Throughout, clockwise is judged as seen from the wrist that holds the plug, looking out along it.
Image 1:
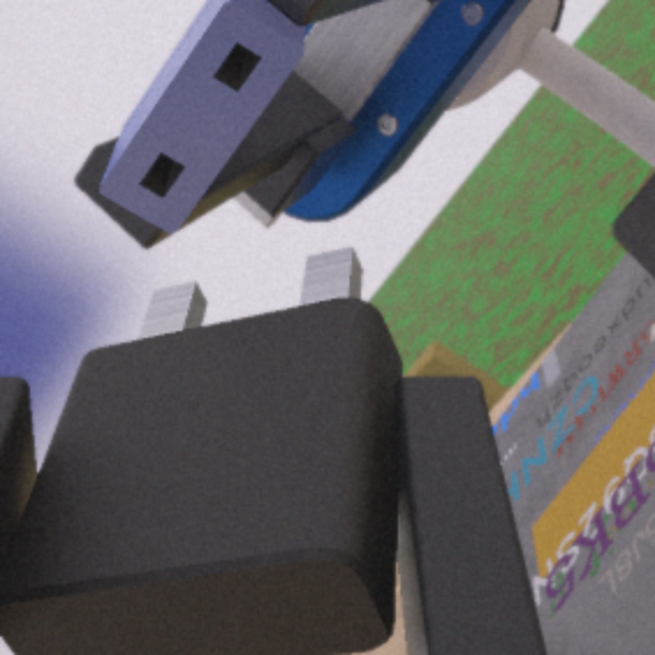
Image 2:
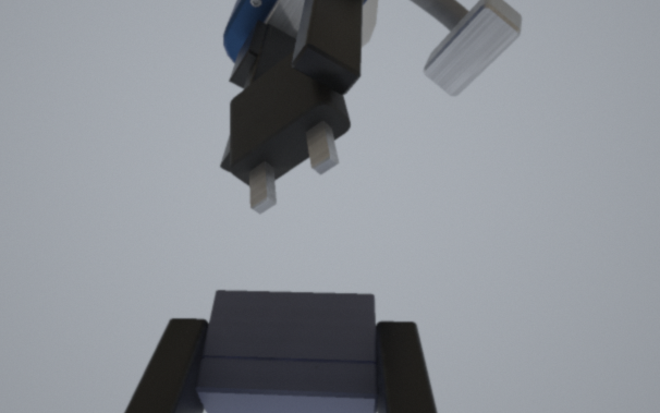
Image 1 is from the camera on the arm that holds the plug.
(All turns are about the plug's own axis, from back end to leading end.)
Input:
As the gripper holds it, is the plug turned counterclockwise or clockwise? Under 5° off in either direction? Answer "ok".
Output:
Counterclockwise
